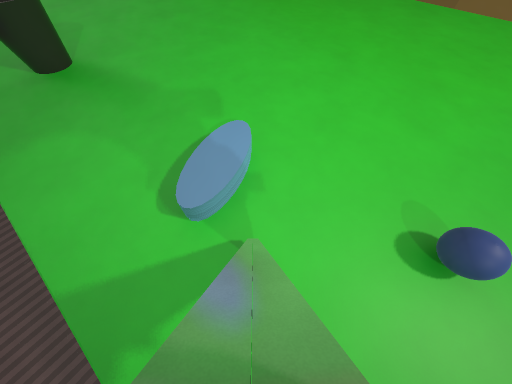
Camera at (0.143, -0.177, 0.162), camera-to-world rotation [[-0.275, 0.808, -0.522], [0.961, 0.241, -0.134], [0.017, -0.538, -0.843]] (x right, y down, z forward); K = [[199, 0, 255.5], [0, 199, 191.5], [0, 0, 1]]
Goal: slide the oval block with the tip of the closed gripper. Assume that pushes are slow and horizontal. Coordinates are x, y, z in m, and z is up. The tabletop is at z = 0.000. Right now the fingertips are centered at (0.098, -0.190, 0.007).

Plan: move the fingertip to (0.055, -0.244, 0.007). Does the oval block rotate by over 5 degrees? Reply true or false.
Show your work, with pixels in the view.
The push goes from (252, 248) to (210, 188).
In the view, it goes mostly up.
The center of mass is at (219, 165). Projected to the push's height, it's at (220, 169).
The push's line passes left of the center of mass.
Pushing up, left of the center of mass, turns it clockwise.
Answer: true

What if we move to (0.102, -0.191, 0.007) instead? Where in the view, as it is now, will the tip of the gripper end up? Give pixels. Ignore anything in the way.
(249, 252)
